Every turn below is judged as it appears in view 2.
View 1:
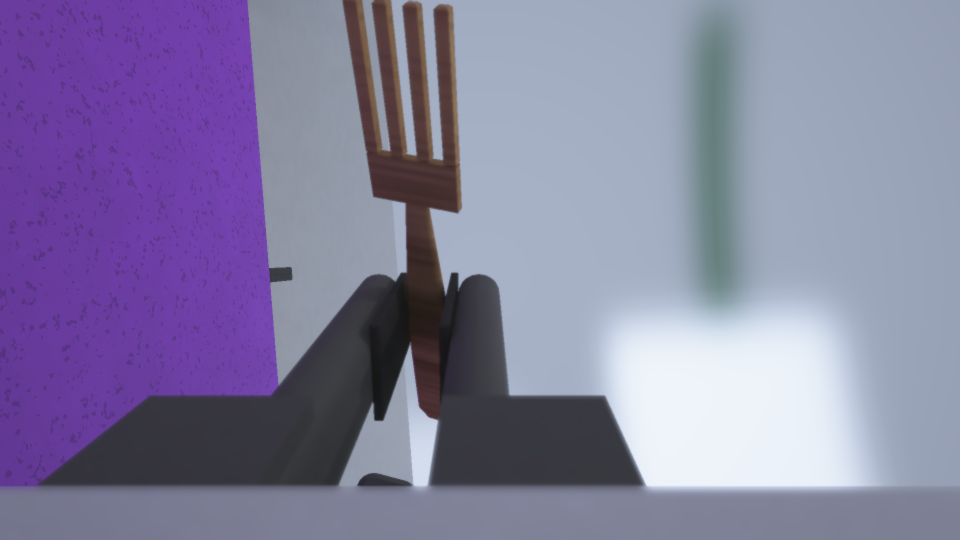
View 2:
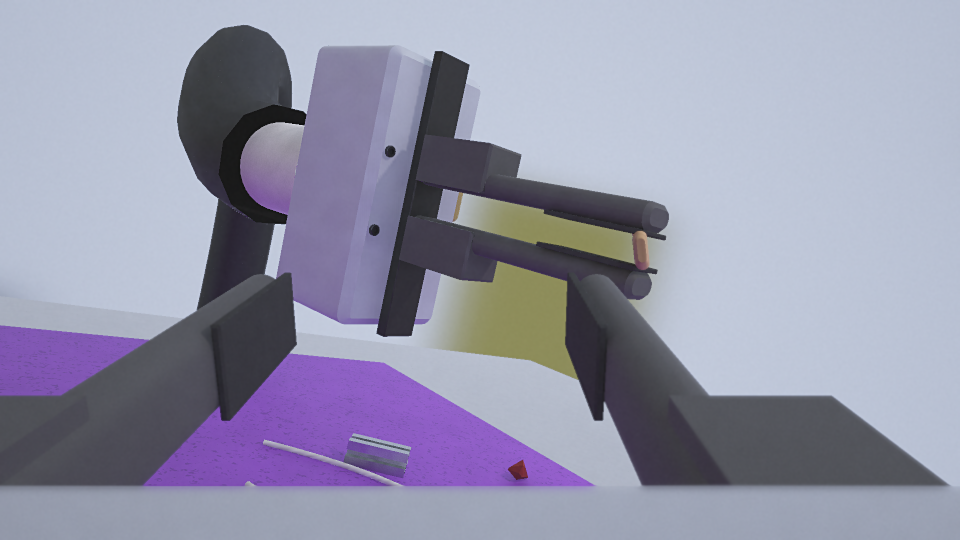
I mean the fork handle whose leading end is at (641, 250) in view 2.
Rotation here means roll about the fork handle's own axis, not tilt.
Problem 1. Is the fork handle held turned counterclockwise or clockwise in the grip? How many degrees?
counterclockwise, 20°
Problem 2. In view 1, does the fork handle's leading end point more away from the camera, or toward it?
away
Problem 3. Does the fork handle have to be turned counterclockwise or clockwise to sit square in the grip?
clockwise
